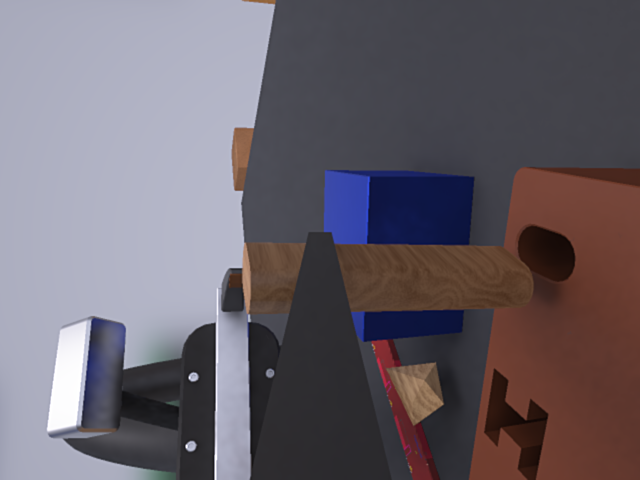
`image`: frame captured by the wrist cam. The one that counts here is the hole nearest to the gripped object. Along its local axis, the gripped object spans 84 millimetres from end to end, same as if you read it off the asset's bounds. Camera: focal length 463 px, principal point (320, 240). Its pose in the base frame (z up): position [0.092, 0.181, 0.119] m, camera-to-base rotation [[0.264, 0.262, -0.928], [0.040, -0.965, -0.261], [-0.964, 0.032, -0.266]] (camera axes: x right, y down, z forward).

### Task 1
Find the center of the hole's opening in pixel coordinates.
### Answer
(542, 252)
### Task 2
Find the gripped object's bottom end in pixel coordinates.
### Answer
(507, 275)
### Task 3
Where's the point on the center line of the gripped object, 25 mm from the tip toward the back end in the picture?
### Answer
(438, 276)
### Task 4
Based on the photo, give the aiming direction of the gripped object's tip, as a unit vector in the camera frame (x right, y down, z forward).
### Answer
[0.97, 0.02, 0.25]
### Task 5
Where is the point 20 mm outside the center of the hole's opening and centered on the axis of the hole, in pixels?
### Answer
(489, 255)
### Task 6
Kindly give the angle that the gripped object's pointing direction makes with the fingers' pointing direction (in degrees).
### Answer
77
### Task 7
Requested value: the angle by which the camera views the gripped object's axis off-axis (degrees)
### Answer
53
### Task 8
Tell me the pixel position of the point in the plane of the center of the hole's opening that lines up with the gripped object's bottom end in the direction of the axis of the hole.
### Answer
(535, 274)
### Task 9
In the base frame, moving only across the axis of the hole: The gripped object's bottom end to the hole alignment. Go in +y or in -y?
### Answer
+y
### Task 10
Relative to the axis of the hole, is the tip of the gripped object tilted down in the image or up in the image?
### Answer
Down
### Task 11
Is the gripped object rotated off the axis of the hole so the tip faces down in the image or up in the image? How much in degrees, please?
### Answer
3 deg down
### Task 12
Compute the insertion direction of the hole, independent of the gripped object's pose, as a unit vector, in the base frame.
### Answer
[0.00, 0.00, -1.00]
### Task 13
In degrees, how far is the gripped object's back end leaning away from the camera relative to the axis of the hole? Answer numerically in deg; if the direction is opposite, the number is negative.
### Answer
1
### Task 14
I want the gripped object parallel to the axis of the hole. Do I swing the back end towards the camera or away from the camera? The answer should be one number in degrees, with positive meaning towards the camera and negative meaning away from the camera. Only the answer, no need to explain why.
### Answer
1
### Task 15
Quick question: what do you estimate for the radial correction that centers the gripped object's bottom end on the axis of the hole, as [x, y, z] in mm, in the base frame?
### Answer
[1.4, 7.8, 0.0]
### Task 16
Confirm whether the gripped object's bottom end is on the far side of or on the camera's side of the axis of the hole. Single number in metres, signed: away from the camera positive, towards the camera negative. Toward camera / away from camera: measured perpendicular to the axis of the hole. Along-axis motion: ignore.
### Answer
0.0040
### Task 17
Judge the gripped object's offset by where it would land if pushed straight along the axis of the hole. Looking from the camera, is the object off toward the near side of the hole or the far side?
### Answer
Far side
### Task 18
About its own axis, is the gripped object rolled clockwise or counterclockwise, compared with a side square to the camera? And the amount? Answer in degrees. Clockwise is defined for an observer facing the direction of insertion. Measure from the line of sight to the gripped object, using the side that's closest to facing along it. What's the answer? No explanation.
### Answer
30 deg clockwise
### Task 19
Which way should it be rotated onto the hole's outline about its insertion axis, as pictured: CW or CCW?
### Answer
CCW
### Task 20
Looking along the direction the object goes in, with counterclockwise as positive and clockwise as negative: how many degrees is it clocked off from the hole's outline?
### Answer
-10°
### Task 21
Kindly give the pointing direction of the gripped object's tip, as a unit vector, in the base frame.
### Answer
[0.03, -0.04, -1.00]
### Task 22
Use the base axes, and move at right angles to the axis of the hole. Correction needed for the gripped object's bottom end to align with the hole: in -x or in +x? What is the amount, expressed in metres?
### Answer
0.0014 m +x
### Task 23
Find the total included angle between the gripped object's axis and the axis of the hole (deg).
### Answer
3
